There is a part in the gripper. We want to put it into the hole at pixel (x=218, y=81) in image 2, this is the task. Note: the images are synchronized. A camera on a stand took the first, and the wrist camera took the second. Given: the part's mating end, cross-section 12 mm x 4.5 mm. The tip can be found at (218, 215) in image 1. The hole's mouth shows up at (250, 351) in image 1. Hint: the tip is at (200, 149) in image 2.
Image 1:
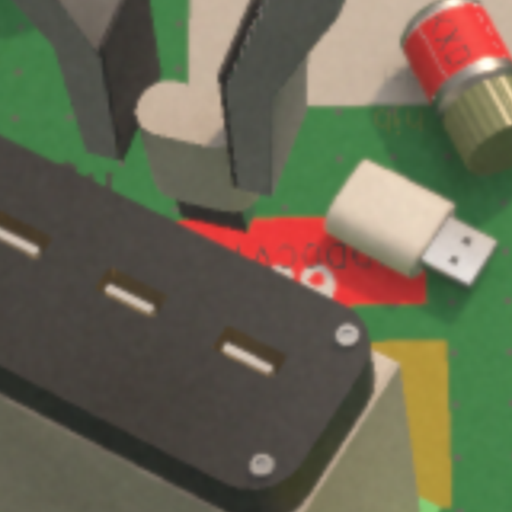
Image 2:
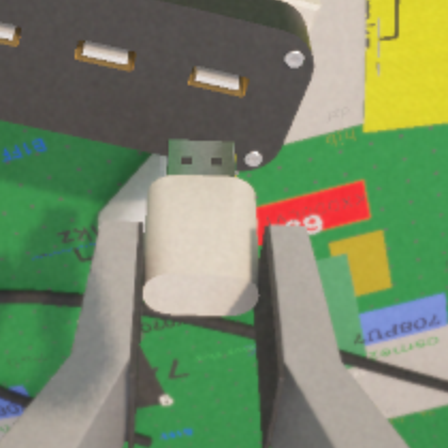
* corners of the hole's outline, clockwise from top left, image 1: (227, 324), (288, 355), (272, 379), (211, 348)
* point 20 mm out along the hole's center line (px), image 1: (237, 296)
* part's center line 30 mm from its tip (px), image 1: (194, 125)
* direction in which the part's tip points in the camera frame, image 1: [0.06, 0.55, 0.83]
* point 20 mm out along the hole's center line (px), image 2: (221, 139)
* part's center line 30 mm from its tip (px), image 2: (200, 276)
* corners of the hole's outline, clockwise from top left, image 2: (193, 65), (250, 78), (243, 97), (187, 84)
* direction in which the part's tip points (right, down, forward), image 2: [0.13, -0.68, 0.72]
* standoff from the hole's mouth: 33 mm
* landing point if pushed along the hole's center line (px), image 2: (199, 51)
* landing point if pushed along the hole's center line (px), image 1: (239, 309)

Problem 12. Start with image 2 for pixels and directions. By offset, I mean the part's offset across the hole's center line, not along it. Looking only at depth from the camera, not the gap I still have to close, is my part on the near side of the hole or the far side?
It's on the near side.

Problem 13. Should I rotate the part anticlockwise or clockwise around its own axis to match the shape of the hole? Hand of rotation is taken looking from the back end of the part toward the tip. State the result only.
clockwise

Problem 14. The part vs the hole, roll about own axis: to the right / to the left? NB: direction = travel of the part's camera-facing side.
left

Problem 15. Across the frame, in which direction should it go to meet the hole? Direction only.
right

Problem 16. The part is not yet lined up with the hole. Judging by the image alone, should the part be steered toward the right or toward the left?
Toward the right

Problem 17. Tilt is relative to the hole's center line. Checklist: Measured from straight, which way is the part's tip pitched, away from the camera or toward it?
The tip is pitched 2° toward the camera.

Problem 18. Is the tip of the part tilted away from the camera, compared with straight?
No
